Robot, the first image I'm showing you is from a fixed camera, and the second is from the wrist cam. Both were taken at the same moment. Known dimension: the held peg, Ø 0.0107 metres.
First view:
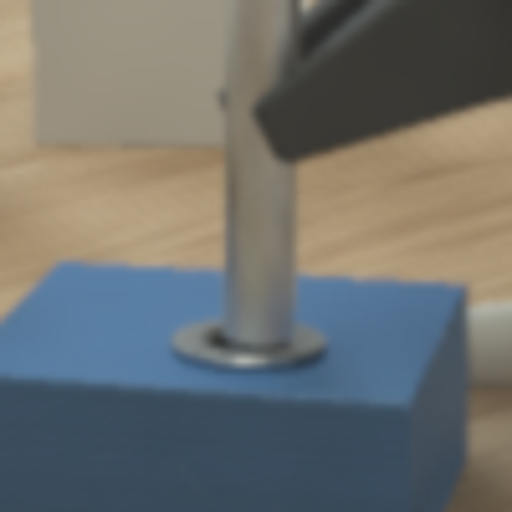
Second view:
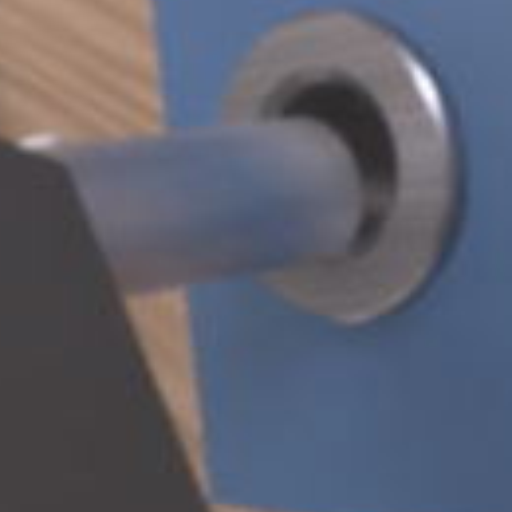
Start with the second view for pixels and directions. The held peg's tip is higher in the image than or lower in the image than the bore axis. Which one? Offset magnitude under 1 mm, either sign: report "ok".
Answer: lower
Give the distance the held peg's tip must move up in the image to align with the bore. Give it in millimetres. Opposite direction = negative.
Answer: +1.8
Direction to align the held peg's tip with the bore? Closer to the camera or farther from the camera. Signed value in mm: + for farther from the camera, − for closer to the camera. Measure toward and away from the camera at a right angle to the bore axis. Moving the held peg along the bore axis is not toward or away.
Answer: -0.6
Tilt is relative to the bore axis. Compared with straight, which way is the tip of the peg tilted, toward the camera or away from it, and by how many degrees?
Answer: Toward the camera, 3°
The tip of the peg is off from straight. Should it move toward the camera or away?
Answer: away
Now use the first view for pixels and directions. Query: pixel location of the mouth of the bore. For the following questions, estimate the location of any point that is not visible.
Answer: (248, 337)
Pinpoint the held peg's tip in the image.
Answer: (259, 337)
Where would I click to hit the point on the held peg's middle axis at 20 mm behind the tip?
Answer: (260, 210)
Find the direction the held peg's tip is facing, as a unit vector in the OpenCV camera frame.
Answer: [0.04, 0.97, 0.24]
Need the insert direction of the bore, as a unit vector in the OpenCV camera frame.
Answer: [0.04, 0.98, 0.19]
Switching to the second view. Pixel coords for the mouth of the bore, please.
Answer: (320, 164)
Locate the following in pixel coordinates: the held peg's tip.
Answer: (314, 189)
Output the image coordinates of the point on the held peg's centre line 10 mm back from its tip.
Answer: (212, 204)
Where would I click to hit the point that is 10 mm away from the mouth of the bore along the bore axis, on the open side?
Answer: (223, 173)
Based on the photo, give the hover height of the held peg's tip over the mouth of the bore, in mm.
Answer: 0.4
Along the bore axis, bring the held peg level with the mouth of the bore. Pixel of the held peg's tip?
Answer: (317, 188)
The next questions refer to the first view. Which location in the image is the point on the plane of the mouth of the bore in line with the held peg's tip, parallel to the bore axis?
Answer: (259, 339)
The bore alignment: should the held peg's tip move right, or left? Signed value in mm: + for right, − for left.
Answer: -1.6
